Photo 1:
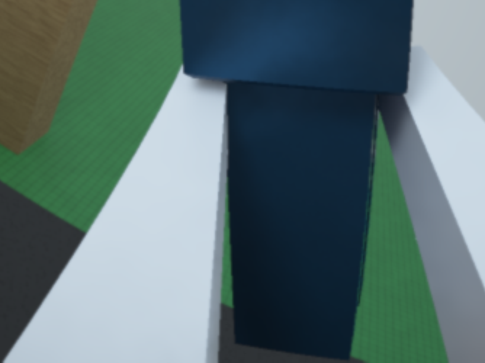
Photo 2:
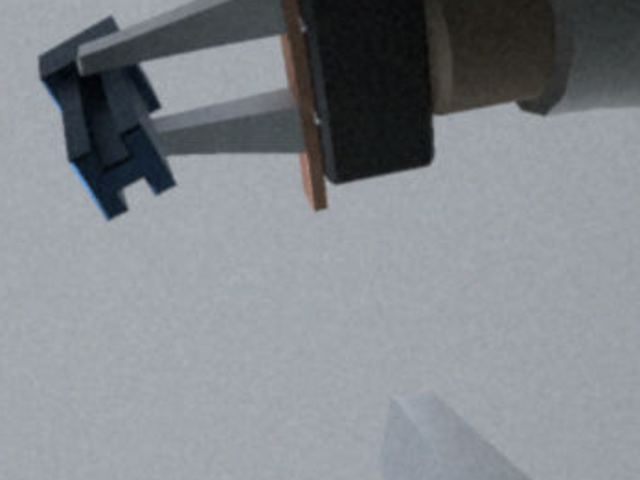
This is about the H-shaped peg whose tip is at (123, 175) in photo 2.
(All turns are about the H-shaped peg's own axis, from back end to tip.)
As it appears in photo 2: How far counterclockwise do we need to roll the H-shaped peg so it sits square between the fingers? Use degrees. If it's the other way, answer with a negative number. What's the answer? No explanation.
-15
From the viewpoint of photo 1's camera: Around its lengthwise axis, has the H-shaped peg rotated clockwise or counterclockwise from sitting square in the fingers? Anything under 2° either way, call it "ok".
Clockwise
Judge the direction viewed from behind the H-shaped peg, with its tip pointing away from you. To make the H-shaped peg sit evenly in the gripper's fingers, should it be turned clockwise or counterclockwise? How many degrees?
Counterclockwise, 15°
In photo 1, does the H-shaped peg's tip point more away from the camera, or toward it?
Away
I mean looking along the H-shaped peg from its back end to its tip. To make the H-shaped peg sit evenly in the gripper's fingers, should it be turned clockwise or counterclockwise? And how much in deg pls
Counterclockwise, 15°
